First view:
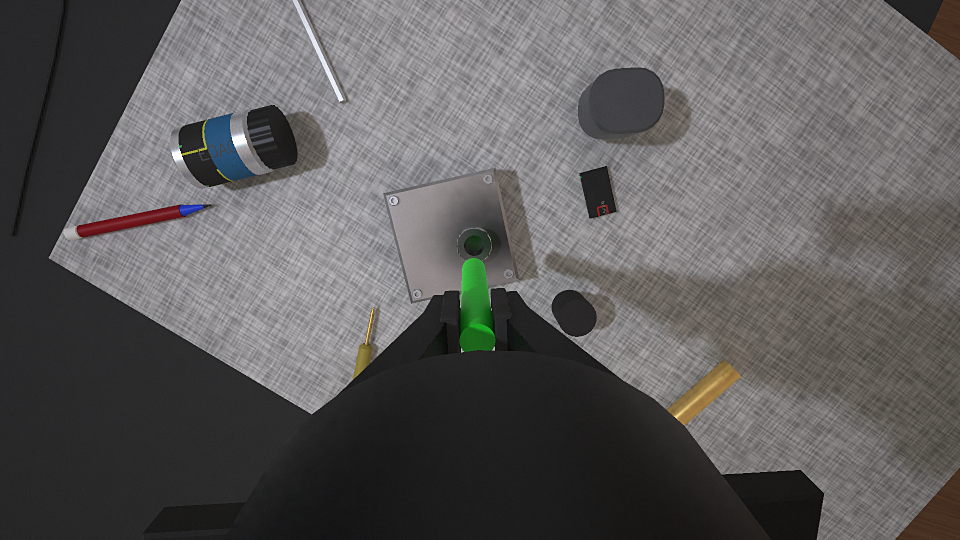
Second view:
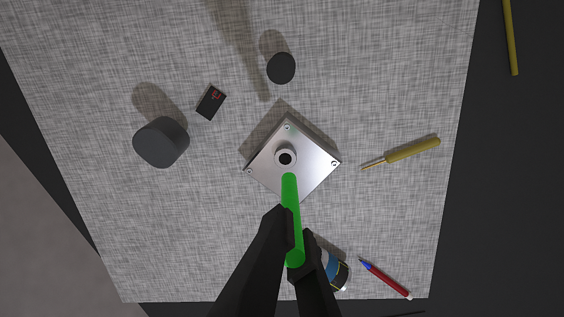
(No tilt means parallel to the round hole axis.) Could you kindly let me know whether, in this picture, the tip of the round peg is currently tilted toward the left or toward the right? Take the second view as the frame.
The tip is tilted toward the left.

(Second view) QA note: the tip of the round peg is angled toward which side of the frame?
Left

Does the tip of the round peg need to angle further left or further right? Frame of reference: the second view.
Further right

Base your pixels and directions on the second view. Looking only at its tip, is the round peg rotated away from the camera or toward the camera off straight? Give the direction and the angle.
Away from the camera, 5°

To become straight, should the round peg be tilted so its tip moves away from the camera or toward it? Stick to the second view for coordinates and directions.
It should be tilted so its tip moves toward the camera.

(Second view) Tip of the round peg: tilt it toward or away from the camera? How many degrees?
Toward, 5°

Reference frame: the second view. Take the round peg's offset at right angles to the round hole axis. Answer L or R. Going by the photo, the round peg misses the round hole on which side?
R

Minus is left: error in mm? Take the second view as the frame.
4.3 mm

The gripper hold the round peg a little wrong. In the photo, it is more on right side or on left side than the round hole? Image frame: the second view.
Right side

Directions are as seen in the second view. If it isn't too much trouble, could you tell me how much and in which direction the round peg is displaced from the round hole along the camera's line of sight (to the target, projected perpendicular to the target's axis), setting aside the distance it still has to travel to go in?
4.4 mm toward the camera

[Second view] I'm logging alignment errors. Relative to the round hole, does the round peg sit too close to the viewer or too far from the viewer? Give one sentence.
It sits too close to the viewer.
